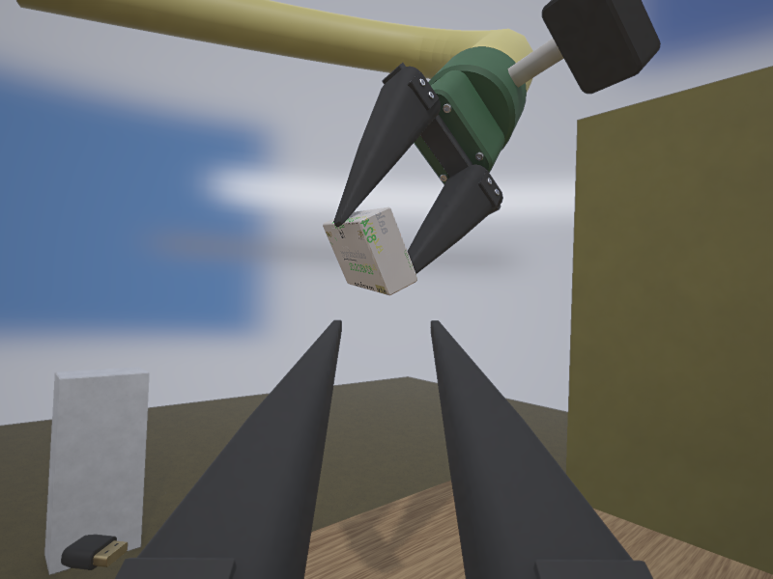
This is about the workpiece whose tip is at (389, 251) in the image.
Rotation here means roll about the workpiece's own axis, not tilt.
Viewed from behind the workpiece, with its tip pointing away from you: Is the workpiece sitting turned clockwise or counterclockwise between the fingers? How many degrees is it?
Counterclockwise, 18 deg
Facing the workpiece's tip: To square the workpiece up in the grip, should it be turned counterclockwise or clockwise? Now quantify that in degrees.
Counterclockwise, 18 deg
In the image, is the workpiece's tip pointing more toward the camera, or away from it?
Toward
